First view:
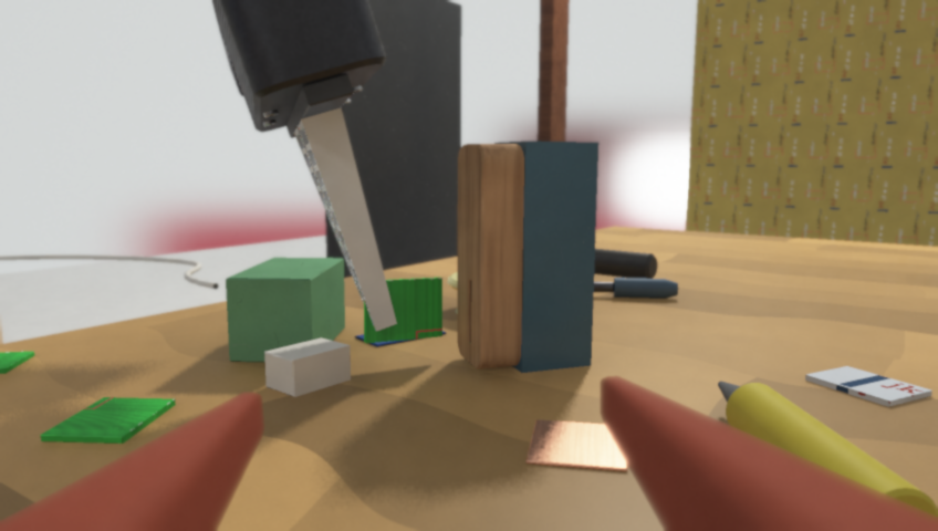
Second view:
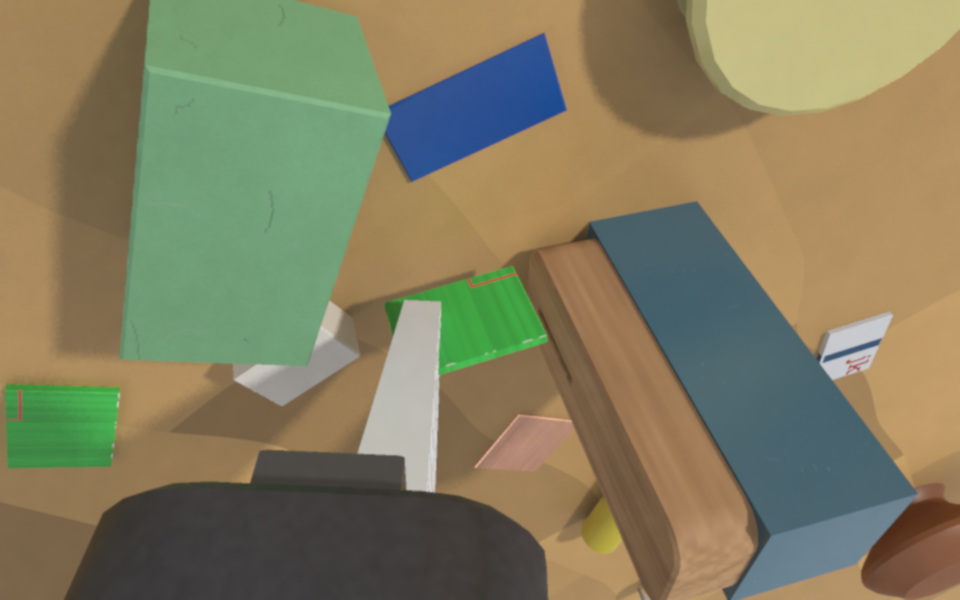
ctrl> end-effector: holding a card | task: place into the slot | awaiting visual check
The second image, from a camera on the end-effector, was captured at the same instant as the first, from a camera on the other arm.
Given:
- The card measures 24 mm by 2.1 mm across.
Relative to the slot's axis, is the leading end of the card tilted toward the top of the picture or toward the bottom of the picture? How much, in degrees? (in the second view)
Up, 5°
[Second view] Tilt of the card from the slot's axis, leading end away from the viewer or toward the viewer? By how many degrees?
Toward, 4°
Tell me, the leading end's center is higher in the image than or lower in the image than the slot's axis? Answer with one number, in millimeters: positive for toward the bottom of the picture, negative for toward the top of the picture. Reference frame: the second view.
-10.6
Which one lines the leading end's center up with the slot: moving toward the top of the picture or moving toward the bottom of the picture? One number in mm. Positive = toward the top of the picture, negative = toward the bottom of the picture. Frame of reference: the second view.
-10.6
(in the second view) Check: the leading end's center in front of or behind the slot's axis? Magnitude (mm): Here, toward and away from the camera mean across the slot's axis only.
In front, 11.5 mm
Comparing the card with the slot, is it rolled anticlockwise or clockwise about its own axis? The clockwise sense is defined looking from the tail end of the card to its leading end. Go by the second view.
Anticlockwise
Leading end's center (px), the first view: (441, 306)
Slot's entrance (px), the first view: (469, 311)
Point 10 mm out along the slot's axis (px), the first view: (445, 313)
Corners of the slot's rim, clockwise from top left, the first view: (469, 279), (471, 280), (470, 343), (468, 341)
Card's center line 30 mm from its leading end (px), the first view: (369, 311)
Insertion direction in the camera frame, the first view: [0.94, -0.05, 0.34]
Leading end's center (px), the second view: (529, 302)
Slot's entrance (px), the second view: (553, 342)
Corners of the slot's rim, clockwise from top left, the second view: (537, 303), (571, 377), (570, 384), (537, 310)
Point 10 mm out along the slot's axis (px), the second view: (514, 351)
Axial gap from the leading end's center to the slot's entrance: 6.6 mm
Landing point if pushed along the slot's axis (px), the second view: (556, 296)
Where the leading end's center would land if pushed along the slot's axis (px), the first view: (457, 305)
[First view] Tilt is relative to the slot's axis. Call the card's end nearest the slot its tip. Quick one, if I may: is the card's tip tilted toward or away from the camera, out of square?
Away
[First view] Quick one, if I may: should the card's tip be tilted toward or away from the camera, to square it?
Toward
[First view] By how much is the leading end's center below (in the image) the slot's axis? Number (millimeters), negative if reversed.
-2.7
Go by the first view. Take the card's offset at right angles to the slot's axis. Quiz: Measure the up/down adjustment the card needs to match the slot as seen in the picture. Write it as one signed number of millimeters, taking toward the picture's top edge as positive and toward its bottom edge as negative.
-2.7 mm
